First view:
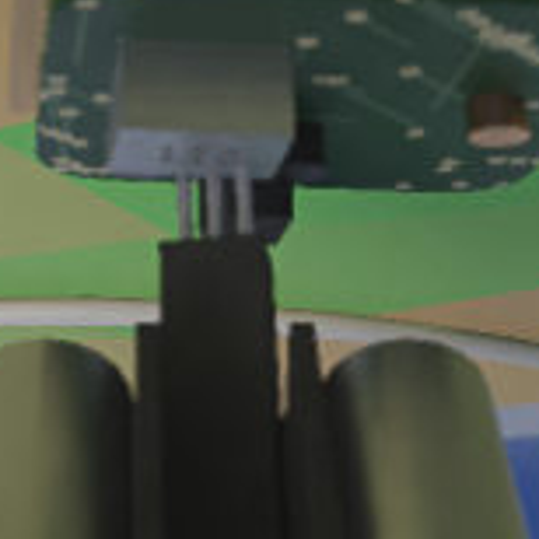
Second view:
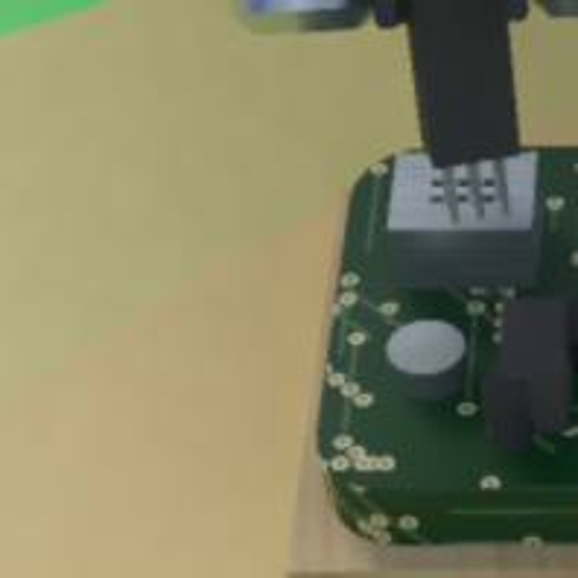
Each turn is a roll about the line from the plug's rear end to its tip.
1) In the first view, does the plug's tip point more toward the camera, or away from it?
Away

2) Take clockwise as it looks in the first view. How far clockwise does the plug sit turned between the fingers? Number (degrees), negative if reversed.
-12
